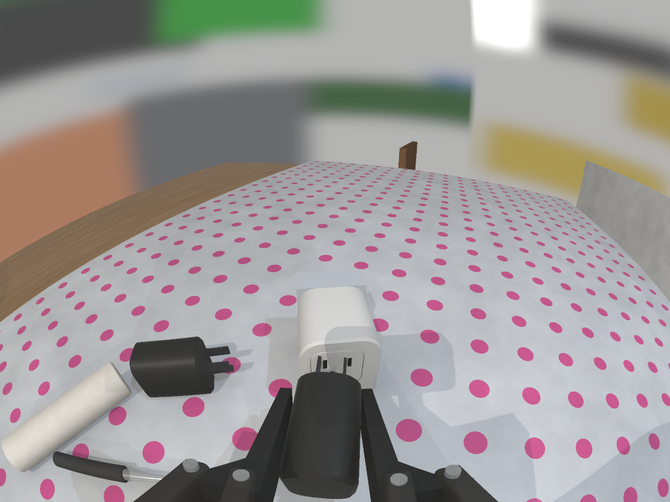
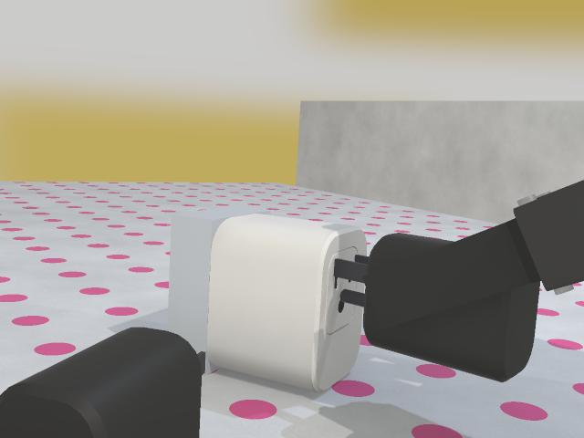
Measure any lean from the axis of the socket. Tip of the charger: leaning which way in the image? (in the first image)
Right
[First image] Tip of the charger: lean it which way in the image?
Left
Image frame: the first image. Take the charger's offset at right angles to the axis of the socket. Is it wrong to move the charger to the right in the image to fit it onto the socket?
No
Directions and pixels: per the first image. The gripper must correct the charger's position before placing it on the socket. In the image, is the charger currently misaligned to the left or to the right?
To the left
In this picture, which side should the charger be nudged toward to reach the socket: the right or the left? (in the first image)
It should be nudged toward the right.
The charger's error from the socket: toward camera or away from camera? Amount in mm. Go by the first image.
Toward camera, 4.9 mm.
